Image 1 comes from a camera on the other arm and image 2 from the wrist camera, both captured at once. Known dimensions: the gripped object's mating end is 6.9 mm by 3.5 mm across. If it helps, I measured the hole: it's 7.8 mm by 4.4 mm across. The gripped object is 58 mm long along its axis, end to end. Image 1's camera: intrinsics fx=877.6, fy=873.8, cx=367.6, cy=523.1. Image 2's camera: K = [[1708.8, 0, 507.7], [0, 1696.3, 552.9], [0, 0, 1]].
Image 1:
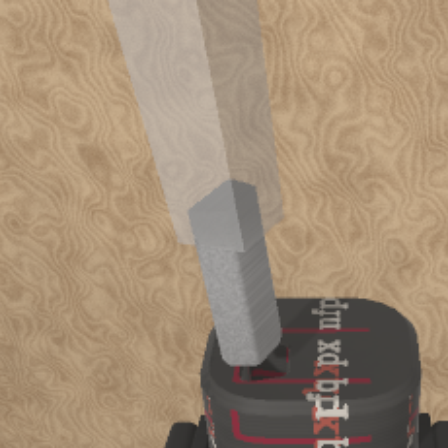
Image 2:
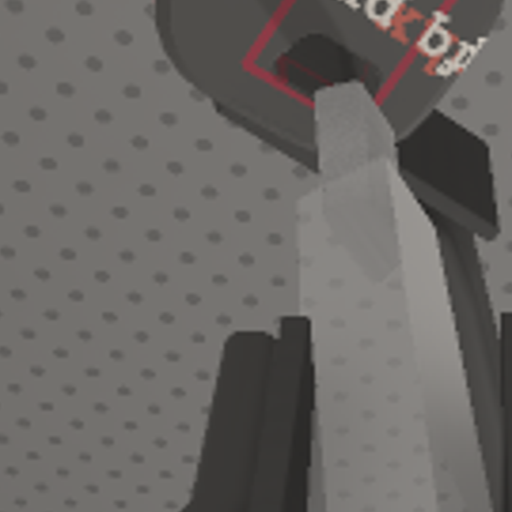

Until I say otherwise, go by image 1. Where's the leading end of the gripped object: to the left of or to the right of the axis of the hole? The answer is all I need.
Left
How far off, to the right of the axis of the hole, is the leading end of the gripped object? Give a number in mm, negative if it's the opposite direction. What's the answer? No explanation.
-0.9
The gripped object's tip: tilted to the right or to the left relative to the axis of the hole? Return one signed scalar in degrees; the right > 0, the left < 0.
5
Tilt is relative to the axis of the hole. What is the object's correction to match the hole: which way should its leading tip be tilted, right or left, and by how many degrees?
Left, 5 degrees
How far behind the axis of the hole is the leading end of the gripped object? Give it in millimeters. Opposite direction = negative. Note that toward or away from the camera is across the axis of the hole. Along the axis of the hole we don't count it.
-2.3
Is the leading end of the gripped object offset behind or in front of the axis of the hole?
In front
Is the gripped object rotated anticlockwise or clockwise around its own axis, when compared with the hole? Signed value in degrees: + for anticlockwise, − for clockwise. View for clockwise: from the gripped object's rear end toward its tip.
-26
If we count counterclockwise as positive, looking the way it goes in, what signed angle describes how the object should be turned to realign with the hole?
26°
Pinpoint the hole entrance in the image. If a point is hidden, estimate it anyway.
x=266, y=358
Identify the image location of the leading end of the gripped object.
x=256, y=350
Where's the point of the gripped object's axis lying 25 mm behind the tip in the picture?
x=200, y=75
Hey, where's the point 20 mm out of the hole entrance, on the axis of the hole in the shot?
x=249, y=157
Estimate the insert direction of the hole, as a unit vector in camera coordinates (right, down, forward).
[-0.01, 0.74, 0.68]
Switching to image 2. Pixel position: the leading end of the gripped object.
x=356, y=112
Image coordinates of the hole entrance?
x=330, y=74
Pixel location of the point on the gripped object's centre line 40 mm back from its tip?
x=398, y=500
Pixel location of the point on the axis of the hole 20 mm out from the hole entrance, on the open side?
x=357, y=217
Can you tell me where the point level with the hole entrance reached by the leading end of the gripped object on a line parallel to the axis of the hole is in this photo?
x=353, y=96
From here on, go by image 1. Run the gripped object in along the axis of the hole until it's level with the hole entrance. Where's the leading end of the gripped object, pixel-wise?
x=258, y=371
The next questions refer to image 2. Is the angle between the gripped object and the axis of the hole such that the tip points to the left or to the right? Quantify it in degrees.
Right, 3°
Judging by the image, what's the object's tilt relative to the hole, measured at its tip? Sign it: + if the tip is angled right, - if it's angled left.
3°
